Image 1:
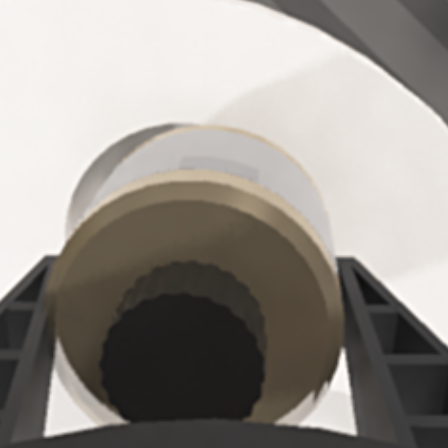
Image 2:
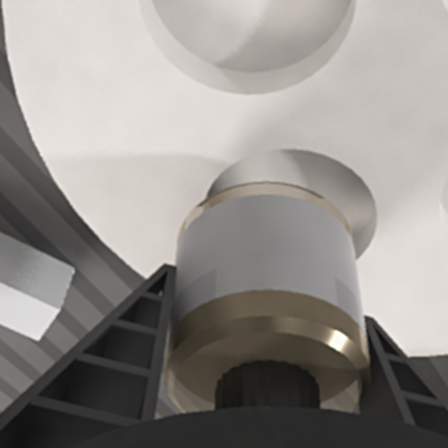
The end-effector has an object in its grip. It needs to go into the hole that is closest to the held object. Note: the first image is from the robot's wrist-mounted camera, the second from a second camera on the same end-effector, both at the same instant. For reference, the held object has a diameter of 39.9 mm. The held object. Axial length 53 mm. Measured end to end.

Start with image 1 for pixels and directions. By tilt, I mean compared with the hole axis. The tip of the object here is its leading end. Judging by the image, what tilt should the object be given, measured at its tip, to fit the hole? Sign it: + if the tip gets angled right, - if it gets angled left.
-5°
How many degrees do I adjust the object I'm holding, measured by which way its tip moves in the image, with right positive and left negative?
-5°
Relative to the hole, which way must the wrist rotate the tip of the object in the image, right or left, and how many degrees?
Left, 5 degrees
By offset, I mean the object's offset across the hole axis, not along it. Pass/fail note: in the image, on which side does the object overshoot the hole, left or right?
Right
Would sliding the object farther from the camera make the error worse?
No
